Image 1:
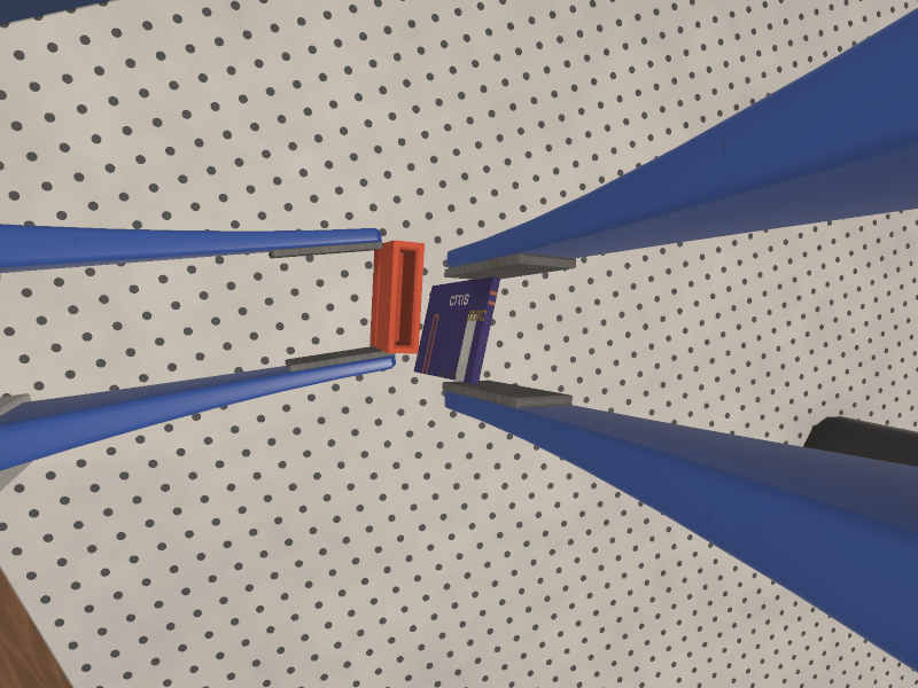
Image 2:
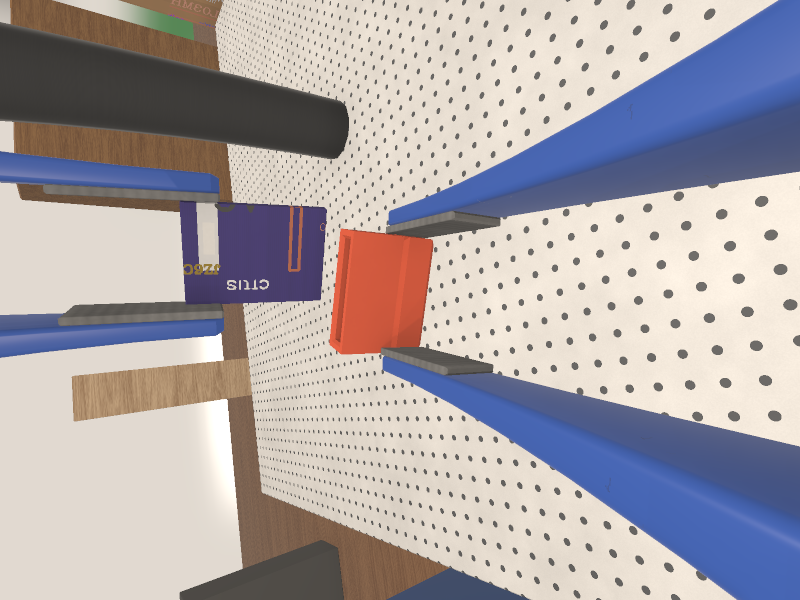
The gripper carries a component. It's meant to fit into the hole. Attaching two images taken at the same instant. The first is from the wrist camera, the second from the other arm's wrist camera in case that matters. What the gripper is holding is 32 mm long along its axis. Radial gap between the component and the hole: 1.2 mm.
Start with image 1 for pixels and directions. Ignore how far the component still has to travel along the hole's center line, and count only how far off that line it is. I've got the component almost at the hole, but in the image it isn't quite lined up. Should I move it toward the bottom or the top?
top
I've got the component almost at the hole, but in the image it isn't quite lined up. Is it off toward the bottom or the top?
bottom
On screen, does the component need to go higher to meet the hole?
Yes
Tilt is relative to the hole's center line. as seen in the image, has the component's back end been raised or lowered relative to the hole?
it's been raised.
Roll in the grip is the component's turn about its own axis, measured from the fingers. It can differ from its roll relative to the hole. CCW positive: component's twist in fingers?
-12°
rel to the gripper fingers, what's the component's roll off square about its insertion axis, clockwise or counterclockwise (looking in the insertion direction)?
clockwise
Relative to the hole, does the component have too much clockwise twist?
Yes.
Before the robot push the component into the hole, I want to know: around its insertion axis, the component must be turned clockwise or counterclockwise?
Counterclockwise
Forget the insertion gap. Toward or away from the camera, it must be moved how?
Toward the camera
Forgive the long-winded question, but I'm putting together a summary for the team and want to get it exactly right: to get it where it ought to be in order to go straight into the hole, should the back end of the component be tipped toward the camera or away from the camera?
Toward
